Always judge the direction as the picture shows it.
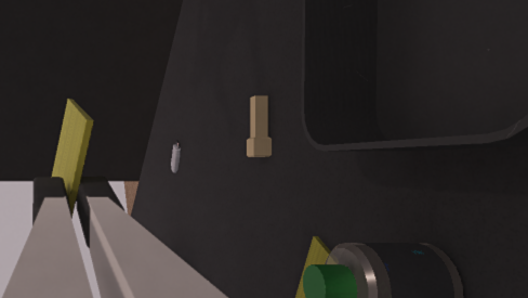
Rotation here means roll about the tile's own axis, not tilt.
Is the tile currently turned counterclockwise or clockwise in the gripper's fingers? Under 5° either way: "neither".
clockwise
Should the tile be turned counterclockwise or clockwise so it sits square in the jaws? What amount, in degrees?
counterclockwise, 12°
